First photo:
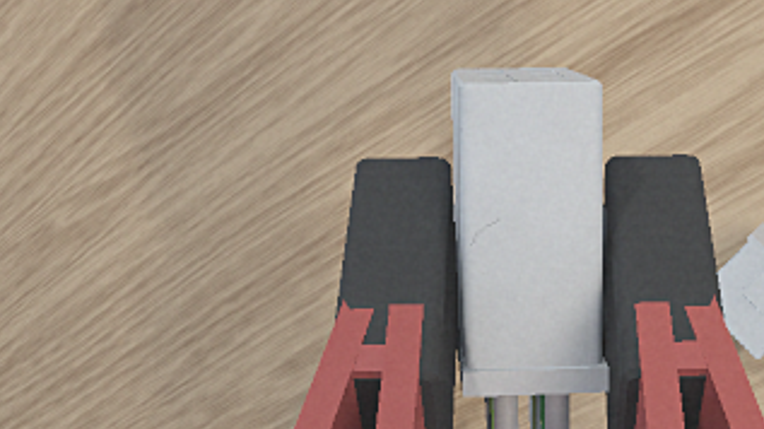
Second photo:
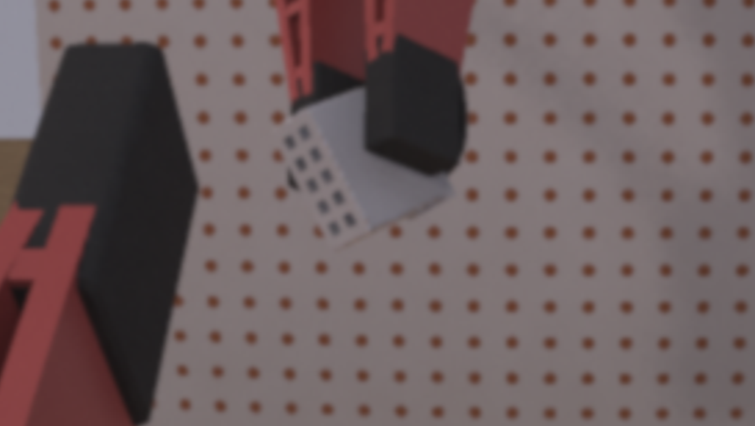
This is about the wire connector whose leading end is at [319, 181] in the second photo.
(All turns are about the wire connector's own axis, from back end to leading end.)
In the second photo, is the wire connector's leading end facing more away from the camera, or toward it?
Toward

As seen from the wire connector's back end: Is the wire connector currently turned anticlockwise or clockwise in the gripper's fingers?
Clockwise

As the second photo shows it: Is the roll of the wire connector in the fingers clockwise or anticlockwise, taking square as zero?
Anticlockwise

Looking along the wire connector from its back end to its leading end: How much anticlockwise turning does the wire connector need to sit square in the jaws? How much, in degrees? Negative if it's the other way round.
5

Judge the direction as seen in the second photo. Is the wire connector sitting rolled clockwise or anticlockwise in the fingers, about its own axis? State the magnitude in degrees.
5° anticlockwise
